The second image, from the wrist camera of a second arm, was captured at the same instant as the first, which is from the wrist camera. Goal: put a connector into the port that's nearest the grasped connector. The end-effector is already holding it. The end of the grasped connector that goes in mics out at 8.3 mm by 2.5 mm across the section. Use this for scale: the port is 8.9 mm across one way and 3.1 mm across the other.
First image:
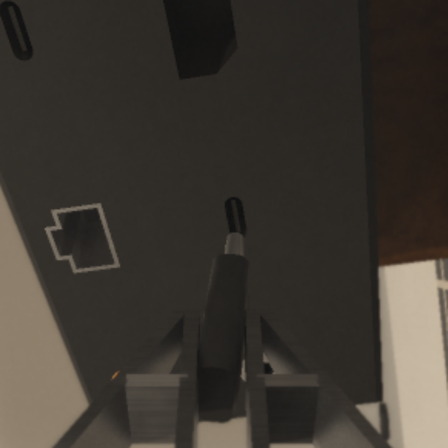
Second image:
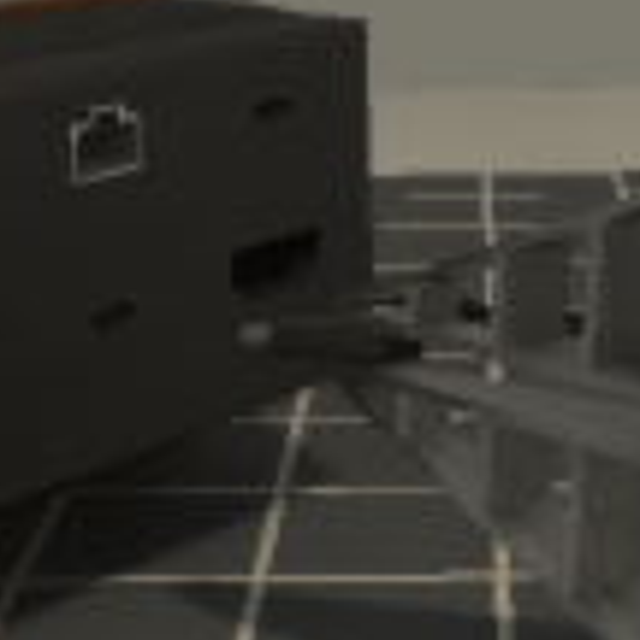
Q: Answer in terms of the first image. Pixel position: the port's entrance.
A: (236, 218)
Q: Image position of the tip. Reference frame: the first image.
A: (235, 254)
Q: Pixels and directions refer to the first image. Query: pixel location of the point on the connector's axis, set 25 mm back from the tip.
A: (218, 376)
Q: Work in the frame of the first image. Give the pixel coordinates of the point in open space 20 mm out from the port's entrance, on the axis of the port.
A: (237, 290)
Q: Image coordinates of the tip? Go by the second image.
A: (258, 333)
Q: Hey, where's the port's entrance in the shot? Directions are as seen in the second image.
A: (113, 317)
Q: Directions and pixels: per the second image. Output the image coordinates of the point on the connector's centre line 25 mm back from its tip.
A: (384, 345)
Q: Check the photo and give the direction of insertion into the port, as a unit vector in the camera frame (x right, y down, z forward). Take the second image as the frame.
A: [-0.79, -0.07, 0.61]
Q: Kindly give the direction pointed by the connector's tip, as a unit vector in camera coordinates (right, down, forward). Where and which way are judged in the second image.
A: [-0.78, 0.03, 0.63]
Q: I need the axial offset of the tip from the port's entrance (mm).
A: 22.4 mm
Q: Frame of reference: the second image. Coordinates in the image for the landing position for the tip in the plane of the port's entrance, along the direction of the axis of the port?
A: (154, 310)
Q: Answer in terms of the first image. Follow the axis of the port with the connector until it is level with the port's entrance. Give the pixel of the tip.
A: (233, 174)
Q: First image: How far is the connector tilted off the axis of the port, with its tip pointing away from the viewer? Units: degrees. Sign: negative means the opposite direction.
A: -1
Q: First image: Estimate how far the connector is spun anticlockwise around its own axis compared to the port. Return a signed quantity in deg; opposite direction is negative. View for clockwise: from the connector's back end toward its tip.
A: -9
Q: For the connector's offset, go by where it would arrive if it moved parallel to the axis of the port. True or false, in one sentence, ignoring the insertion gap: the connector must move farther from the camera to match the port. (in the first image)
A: True, it must move farther from the camera.
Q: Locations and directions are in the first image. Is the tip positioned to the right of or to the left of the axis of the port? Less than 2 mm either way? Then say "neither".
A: neither
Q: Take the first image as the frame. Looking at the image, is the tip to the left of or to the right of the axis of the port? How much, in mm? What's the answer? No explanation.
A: left, 0.2 mm
